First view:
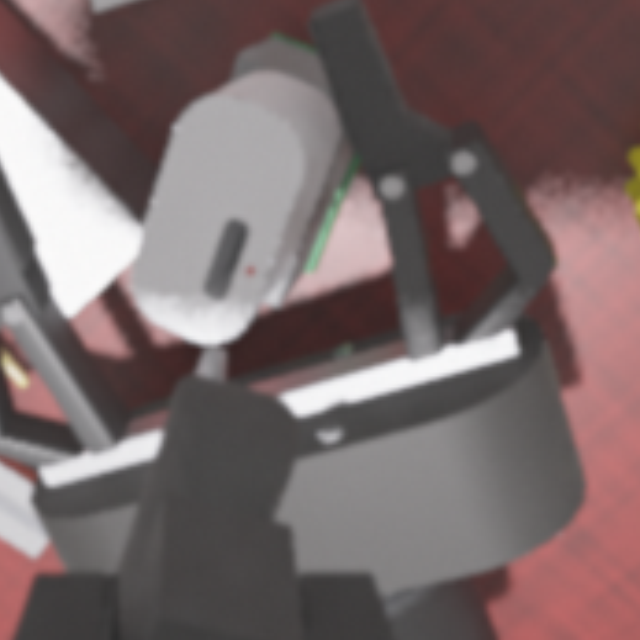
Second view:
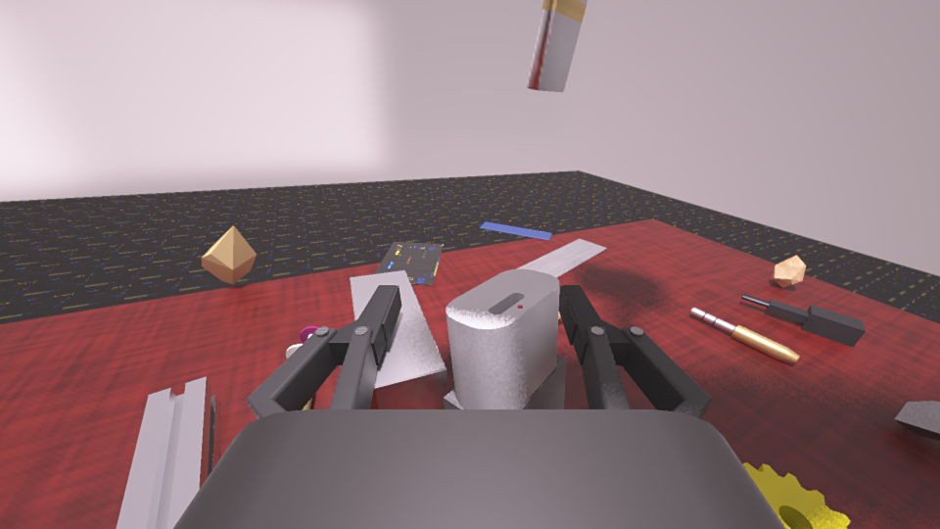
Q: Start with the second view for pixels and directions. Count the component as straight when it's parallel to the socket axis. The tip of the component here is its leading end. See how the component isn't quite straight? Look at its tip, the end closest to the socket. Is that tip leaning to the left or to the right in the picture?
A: Left
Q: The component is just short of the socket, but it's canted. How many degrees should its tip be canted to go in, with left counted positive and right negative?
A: -13.4°
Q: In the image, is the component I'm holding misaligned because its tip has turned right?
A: No
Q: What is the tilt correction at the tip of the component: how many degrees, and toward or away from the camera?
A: 9.8° toward the camera
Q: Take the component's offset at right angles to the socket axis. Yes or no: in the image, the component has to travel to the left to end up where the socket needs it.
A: Yes
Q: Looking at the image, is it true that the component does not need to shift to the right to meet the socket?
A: Yes
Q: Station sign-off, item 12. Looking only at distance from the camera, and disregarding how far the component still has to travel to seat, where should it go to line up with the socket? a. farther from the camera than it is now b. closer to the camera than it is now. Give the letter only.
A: a
